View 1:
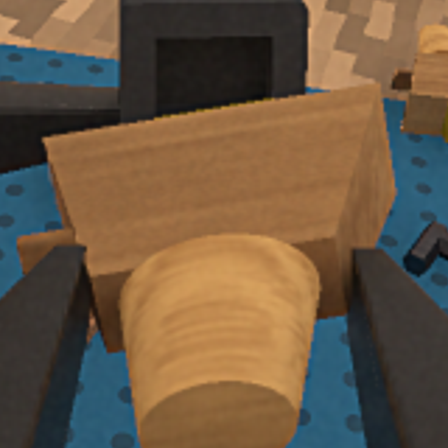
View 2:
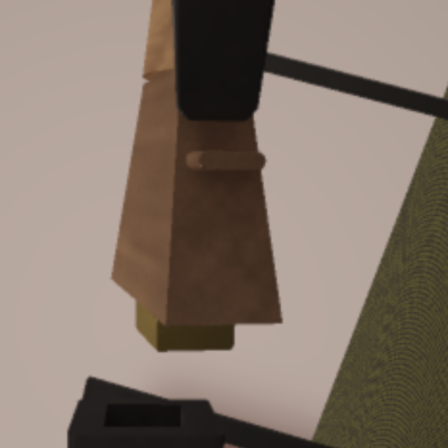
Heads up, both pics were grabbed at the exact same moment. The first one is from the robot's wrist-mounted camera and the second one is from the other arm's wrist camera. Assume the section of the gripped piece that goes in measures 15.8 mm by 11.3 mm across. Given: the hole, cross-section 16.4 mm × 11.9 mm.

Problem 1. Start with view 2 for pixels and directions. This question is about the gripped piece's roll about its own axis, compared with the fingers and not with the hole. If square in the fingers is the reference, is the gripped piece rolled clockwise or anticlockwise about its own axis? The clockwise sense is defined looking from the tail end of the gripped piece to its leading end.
Anticlockwise
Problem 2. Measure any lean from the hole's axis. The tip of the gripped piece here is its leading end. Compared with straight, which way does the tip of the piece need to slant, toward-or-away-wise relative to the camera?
Toward the camera
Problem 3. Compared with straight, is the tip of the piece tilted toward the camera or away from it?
The tip is tilted 5° away from the camera.
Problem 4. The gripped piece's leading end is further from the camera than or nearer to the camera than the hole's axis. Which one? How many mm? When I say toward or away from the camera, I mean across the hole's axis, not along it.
Further, 0.3 mm
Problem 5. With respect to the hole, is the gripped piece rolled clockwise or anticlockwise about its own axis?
Anticlockwise
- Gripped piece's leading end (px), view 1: (221, 146)
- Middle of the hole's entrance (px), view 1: (214, 78)
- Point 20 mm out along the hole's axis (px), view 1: (228, 129)
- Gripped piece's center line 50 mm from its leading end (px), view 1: (218, 363)
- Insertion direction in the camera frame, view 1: [-0.12, -0.23, 0.97]
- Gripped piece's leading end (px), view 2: (182, 340)
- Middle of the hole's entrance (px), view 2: (144, 415)
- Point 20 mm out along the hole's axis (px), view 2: (145, 283)
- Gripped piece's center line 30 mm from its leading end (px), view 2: (188, 136)
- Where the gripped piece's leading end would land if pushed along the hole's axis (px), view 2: (181, 415)
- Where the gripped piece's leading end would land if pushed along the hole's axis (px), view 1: (214, 115)
